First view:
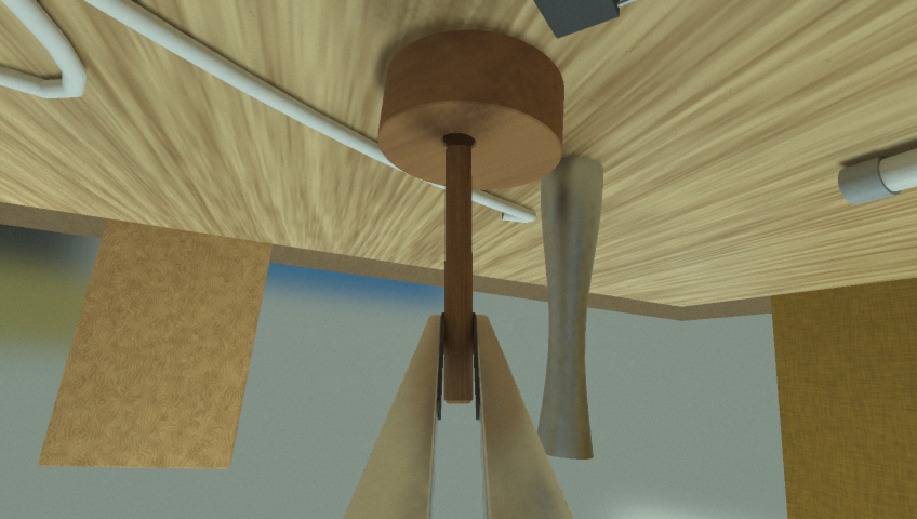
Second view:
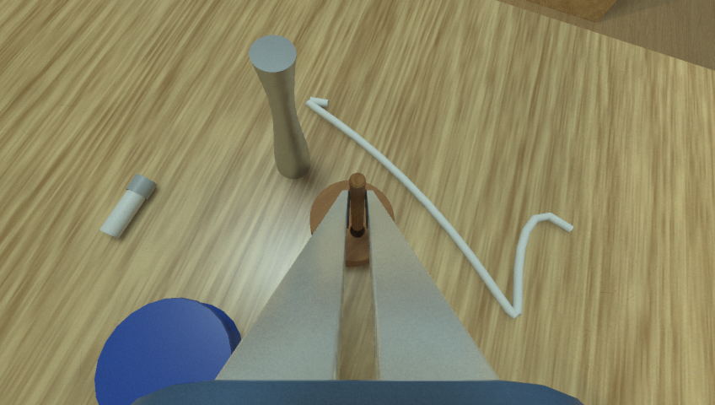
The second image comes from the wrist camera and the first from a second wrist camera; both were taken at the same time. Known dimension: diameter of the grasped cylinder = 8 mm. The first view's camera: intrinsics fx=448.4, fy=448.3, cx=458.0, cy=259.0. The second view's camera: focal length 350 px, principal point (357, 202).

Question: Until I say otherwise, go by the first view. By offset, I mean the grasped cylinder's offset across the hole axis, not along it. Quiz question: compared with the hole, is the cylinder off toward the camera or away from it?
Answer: Away from it
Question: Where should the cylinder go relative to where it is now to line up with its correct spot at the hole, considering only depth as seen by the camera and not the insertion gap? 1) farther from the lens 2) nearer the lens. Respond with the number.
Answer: 2
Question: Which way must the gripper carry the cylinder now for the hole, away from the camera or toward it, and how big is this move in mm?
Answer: Toward the camera, 3 mm.
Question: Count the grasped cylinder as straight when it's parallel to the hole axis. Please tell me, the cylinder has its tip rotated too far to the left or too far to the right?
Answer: Too far to the left.
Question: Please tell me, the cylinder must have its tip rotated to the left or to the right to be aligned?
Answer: To the right.
